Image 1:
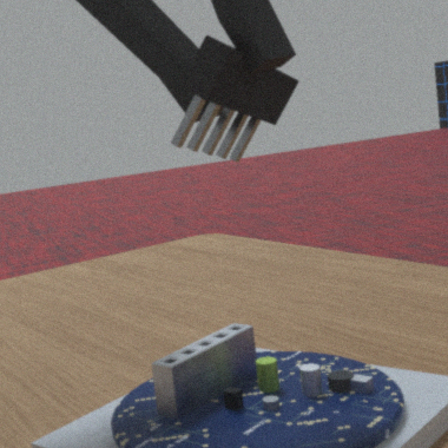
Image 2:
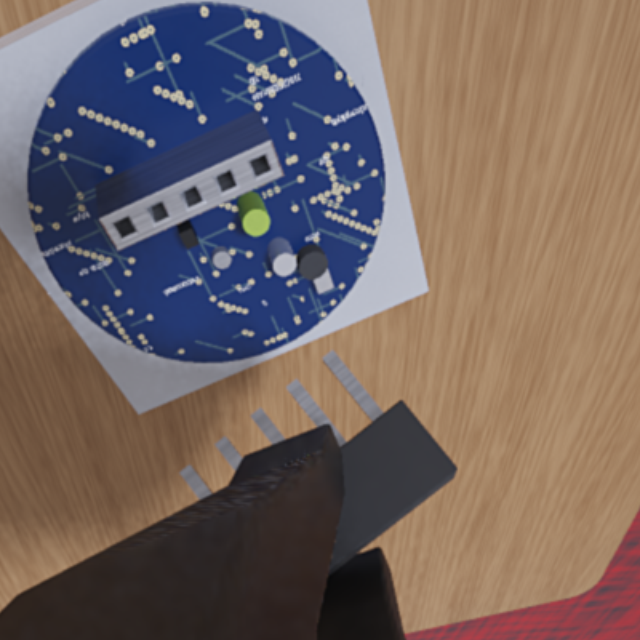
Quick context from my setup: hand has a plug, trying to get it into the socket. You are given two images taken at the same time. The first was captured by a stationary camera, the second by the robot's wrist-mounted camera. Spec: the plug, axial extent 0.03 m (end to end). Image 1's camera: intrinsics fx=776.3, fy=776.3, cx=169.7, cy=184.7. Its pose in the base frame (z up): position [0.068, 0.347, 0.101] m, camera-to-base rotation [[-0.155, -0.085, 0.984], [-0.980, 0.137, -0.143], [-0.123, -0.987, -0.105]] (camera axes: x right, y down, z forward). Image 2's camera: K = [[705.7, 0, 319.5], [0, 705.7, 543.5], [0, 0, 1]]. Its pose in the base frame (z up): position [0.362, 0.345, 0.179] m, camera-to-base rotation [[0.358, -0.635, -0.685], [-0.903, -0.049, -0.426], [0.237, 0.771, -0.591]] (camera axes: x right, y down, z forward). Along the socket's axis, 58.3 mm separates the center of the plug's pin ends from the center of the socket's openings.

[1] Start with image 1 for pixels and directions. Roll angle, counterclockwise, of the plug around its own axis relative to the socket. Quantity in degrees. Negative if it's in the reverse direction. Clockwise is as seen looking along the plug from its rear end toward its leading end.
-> 4.1

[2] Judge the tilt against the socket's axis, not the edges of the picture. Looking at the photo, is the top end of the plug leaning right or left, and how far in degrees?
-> Right, 33.9°

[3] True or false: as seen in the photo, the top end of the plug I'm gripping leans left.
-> False

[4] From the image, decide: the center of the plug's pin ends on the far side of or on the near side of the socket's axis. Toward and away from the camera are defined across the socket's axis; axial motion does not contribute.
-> Near side

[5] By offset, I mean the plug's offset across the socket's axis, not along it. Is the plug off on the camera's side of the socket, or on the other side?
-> the camera's side

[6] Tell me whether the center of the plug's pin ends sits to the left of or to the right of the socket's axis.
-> Right

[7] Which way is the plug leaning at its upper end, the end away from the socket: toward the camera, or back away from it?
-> Toward the camera

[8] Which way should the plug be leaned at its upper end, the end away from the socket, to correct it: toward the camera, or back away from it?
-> Back away from it
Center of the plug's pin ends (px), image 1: (206, 153)
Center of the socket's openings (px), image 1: (204, 343)
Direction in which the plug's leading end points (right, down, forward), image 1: [-0.45, 0.87, 0.20]
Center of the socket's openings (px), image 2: (192, 198)
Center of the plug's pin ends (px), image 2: (256, 413)
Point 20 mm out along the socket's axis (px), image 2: (205, 247)
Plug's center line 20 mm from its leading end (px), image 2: (325, 501)
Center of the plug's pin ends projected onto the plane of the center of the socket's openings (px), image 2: (209, 242)
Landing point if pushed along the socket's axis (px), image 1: (229, 347)

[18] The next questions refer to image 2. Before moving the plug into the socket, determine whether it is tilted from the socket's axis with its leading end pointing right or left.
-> Left

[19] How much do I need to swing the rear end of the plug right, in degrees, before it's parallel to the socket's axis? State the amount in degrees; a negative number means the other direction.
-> -21.7
